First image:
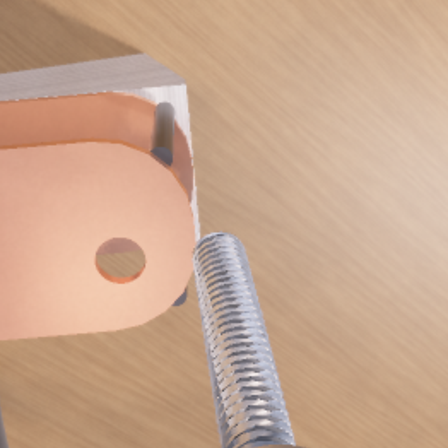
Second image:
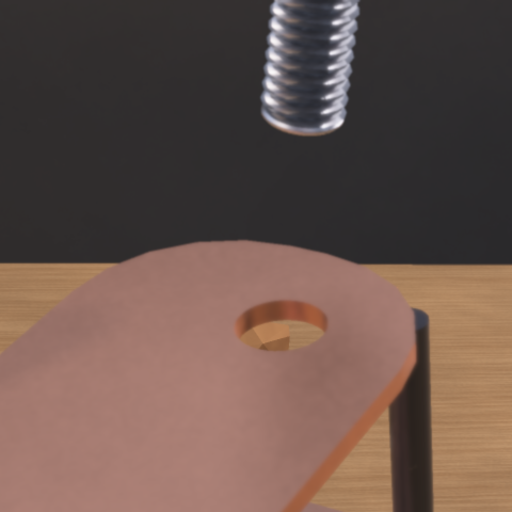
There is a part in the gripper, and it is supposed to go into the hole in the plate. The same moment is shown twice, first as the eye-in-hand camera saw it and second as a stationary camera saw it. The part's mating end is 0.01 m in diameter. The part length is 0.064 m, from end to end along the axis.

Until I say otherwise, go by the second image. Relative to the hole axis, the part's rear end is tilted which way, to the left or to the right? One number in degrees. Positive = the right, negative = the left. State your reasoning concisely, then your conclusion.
Tip at (302, 116)
10 mm back along its center line: (311, 37)
If it were straight, that would be at (297, 36)
The difference has a component of 14.4 px to the right
At about 8.89 px/mm, that's 14.4 / 8.89 = 1.6 mm
Its rear end leans asin(1.6 / 10) = 9° that way, so its tip points to the left
Answer: +9
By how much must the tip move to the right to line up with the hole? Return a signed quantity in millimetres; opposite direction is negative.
-4.0
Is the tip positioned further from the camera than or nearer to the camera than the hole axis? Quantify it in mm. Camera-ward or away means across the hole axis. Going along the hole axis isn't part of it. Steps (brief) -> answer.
The second image: tip at (302, 116), hole at (281, 325)
The first image: tip at (218, 252), hole at (120, 260)
Let g be the gap along the axis, d the offset away from the second image's camera, and s the offset to the right in the second image
s ≈ 4.0 mm
In the second image it looks 23.8 mm out along the axis: 0.84 g + 0.54 d - 0.01 s = 23.8
In the first image it looks -4.3 mm out along the axis: 0.44 g - 0.64 d + 0.63 s = -4.3
Solving: g = 14.9 mm, d = 20.9 mm
Answer: 20.9 mm further
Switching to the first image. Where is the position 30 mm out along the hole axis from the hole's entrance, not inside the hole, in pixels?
(106, 338)
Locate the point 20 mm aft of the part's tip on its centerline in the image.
(232, 321)
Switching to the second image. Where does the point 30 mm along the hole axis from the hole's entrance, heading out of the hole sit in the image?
(261, 77)
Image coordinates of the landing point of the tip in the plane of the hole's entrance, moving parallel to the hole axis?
(309, 229)
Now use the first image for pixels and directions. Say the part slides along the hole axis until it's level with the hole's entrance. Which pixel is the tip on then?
(215, 220)
